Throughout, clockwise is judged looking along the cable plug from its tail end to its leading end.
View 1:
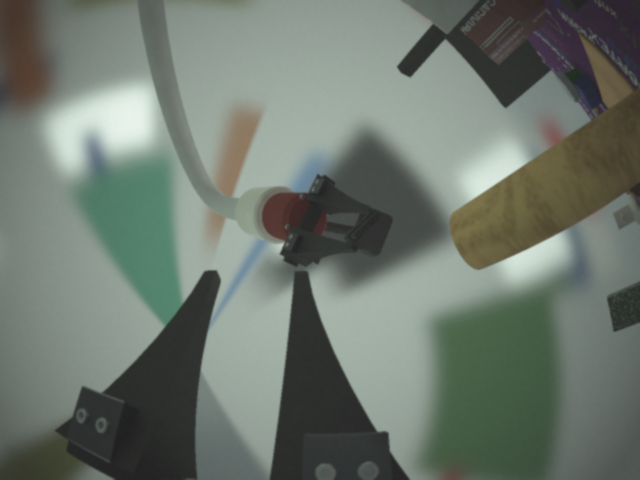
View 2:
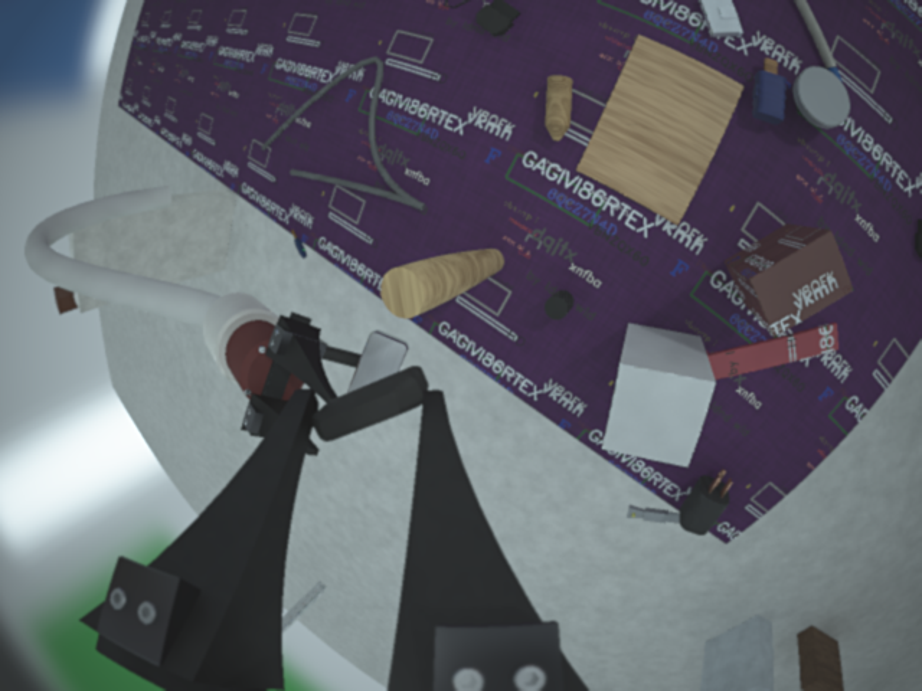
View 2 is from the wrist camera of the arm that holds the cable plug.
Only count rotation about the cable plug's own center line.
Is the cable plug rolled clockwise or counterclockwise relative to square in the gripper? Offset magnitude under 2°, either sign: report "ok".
Counterclockwise
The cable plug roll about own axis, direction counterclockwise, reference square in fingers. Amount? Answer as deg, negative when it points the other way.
22
